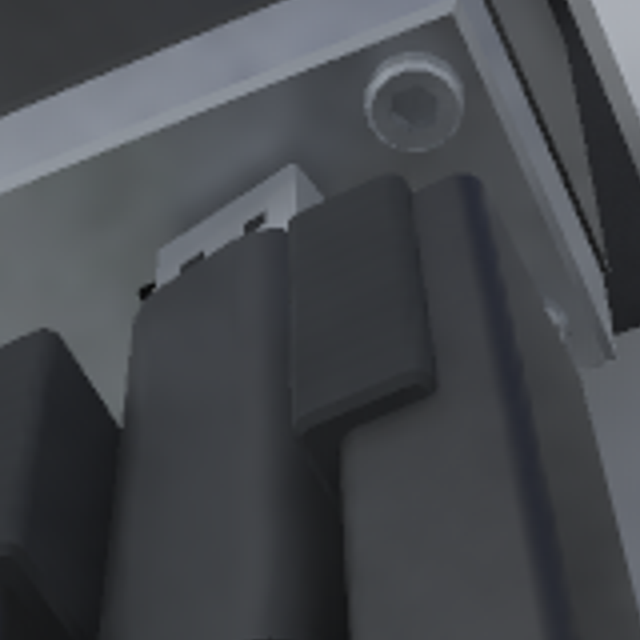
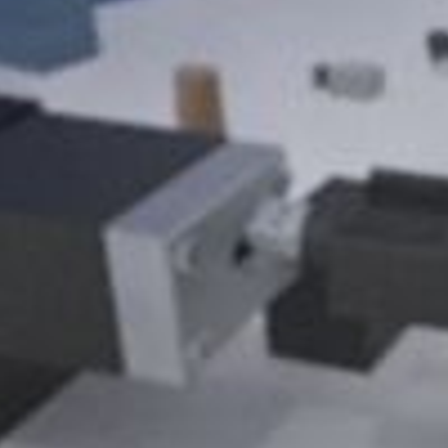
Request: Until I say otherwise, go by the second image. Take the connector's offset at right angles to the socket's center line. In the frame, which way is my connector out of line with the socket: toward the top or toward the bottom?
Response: top

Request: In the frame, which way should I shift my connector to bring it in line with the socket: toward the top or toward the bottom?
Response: bottom

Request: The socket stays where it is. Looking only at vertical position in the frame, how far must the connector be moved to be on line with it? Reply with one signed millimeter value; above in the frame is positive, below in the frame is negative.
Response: -5.6 mm

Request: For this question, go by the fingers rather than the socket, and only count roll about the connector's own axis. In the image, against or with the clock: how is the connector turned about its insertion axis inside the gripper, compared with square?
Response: against the clock

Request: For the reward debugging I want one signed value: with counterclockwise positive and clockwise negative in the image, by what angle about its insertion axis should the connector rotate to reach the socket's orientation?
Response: -11°

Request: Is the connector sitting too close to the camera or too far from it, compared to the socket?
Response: Too far

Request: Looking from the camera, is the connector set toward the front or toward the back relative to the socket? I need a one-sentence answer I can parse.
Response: It is set toward the back.

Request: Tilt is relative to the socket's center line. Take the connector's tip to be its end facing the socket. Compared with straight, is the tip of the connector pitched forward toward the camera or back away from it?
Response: The tip is pitched forward toward the camera.

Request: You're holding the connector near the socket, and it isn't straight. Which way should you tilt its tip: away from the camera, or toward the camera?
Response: away
